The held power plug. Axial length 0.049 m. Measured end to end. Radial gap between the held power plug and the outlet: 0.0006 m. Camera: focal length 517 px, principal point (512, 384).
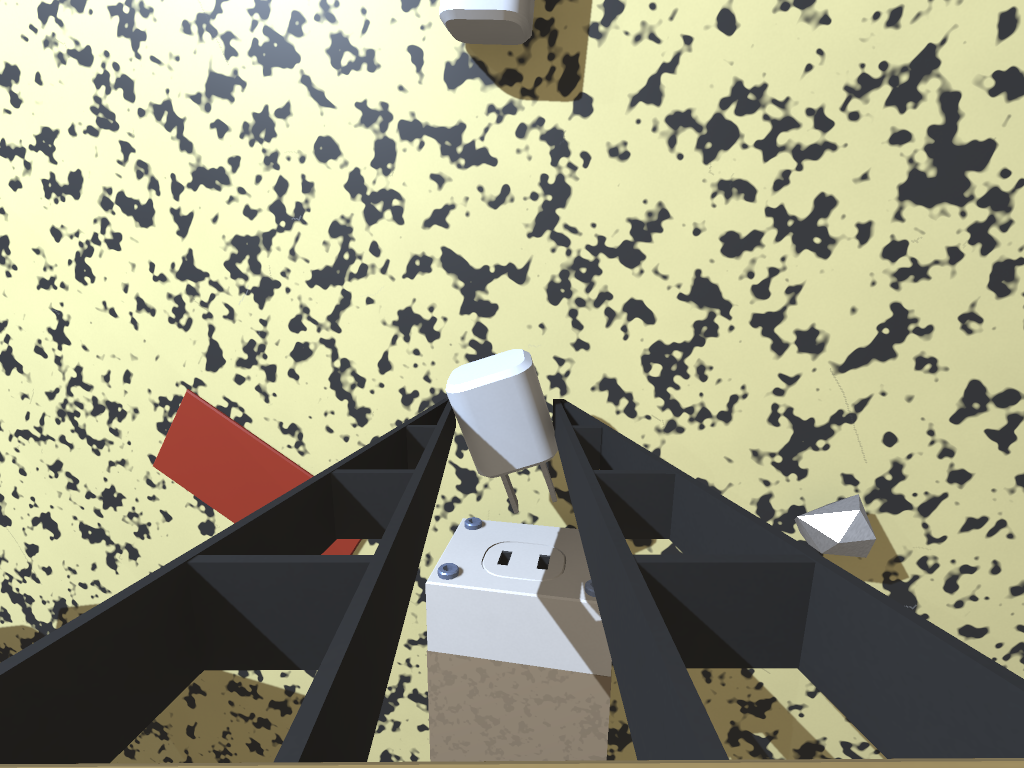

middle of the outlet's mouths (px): (524, 559)
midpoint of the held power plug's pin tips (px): (535, 502)
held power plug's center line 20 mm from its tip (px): (516, 450)
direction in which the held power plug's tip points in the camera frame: [0.30, 0.89, 0.34]

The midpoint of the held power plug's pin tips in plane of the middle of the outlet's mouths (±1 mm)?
no
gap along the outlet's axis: 18.6 mm
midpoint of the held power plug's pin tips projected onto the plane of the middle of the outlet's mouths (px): (534, 554)

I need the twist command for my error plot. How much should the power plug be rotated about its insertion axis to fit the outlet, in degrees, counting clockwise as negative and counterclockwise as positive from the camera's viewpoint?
-11.0°

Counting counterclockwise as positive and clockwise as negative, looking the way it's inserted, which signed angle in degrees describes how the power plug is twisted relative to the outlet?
11.0°

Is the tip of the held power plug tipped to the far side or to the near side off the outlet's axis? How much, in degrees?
9.1 degrees to the far side

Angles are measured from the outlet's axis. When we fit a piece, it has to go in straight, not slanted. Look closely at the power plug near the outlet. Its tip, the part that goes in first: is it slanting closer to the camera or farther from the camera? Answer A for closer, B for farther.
B

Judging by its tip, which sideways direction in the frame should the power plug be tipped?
Left

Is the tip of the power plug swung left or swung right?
It's swung right.

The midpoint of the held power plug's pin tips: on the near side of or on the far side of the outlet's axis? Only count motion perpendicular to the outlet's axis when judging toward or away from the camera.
far side

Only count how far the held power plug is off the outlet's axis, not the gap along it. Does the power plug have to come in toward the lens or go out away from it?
in
